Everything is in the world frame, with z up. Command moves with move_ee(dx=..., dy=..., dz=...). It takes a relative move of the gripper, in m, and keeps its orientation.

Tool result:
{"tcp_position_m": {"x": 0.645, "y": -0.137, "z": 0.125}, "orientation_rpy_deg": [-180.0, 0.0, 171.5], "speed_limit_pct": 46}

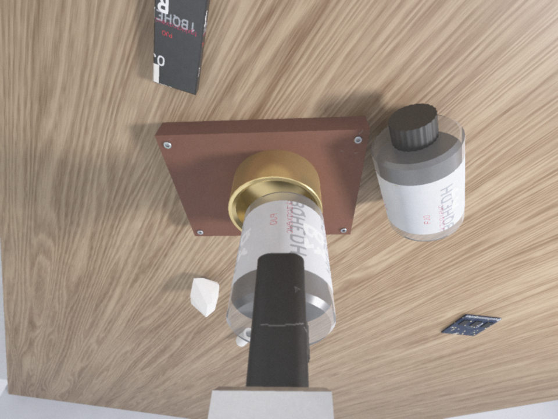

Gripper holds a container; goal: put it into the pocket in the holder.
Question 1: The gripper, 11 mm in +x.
move_ee(dx=0.011, dy=0.000, dz=0.000)
